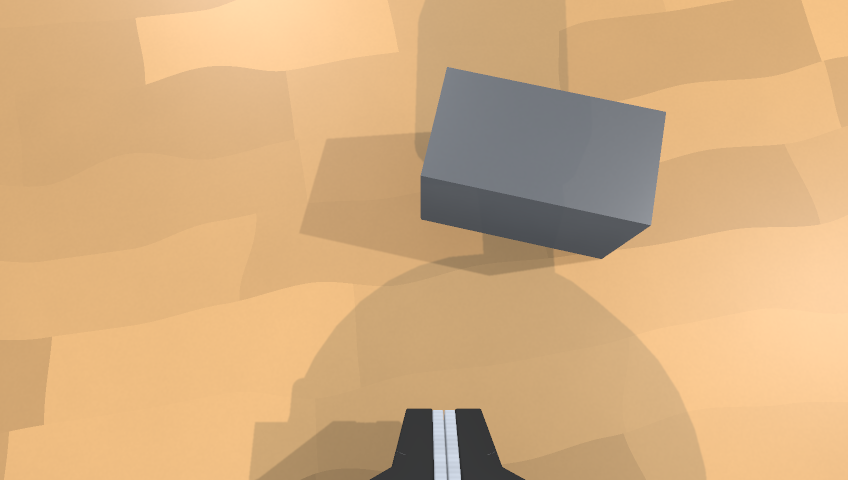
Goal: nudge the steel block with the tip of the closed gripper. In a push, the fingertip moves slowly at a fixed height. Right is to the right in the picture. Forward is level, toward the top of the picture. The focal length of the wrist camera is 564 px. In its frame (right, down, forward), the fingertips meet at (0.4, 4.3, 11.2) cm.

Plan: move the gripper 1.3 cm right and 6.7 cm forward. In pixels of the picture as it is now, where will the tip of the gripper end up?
(497, 144)

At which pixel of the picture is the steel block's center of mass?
(530, 171)

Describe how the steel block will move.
It slides, and turns clockwise by about 45° (seen from above).

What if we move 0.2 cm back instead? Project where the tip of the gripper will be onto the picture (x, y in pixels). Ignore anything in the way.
(442, 467)
